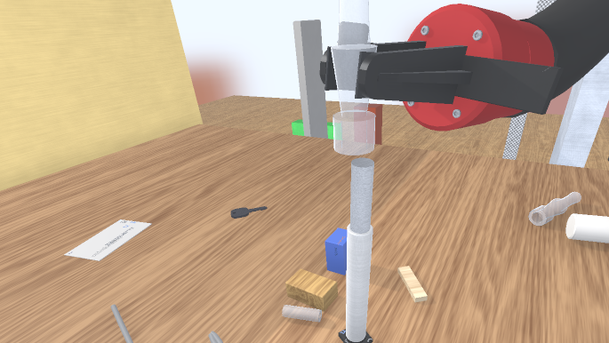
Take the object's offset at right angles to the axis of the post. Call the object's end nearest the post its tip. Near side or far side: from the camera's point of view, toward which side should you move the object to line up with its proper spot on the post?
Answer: Far side
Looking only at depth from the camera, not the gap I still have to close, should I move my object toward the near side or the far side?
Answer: Toward the far side.
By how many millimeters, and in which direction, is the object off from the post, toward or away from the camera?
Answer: 2.5 mm toward the camera
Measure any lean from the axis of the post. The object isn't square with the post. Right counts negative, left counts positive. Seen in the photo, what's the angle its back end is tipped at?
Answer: 2°
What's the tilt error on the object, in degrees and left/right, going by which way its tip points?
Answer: 2° right
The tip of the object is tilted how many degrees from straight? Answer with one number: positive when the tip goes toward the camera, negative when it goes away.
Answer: +2°
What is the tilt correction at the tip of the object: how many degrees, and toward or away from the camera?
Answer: 2° away from the camera
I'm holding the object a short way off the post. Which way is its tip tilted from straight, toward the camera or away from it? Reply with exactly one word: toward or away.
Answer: toward
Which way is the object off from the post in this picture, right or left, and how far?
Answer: Left, 4.9 mm
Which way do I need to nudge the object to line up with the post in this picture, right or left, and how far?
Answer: Right, 4.9 mm
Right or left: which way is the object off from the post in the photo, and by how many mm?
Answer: Left, 4.9 mm
